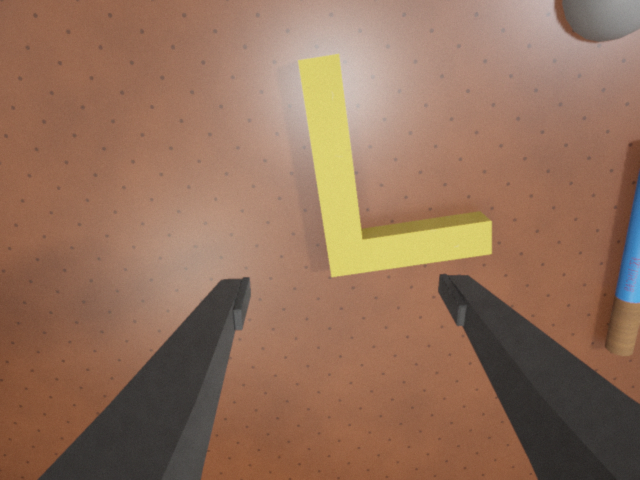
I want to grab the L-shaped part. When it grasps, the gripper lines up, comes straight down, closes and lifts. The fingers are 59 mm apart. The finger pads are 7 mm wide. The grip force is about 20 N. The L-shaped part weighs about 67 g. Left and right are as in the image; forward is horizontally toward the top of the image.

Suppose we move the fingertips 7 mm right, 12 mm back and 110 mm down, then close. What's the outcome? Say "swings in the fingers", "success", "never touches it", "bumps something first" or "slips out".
never touches it
